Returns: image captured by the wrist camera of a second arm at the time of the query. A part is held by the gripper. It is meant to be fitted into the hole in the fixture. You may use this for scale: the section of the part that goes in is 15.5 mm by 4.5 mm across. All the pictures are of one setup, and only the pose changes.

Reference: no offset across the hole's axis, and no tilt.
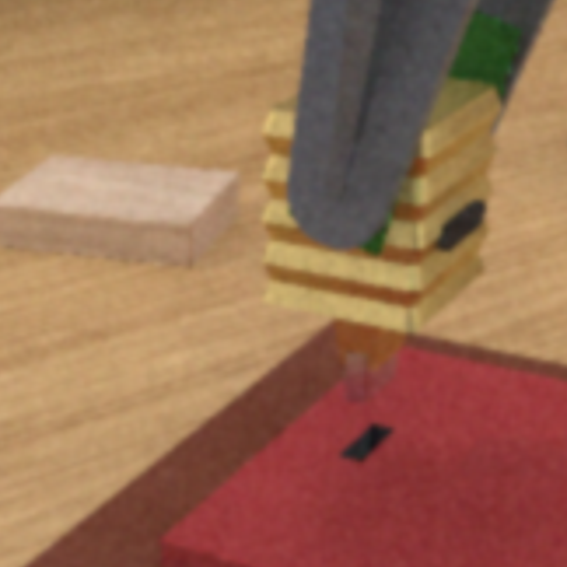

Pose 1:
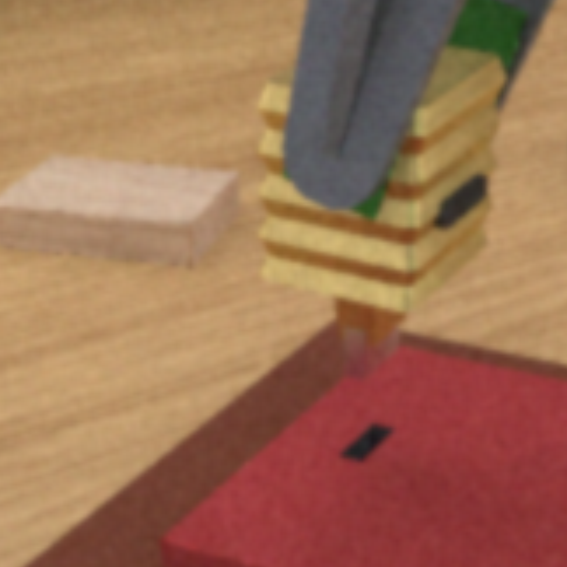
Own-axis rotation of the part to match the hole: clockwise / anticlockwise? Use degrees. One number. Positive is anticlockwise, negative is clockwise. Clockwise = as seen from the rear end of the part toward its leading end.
1.9
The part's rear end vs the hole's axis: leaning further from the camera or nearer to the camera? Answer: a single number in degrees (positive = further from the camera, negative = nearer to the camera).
-3.0
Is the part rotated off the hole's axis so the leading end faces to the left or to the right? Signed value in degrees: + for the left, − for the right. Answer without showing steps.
-0.1
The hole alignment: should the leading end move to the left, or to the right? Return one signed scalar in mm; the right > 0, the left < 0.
0.1
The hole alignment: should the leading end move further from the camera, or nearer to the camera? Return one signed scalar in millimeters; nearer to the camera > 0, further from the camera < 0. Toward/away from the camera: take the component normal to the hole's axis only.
0.0
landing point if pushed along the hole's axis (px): [367, 442]
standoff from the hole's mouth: 17.2 mm

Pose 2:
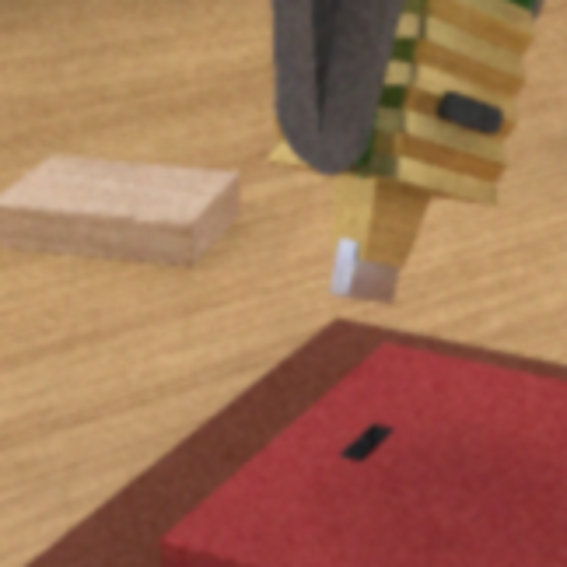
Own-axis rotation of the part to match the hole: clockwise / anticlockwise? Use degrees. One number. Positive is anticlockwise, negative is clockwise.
14.5
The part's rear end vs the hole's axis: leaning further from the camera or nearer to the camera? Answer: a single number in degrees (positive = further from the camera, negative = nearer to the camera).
20.3
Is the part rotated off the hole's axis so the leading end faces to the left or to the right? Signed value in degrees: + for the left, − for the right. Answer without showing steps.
8.6
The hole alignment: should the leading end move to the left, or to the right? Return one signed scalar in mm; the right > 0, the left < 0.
2.5
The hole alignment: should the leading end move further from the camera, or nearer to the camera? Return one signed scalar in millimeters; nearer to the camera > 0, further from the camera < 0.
3.7
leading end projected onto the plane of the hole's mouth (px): [355, 433]
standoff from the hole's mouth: 28.4 mm
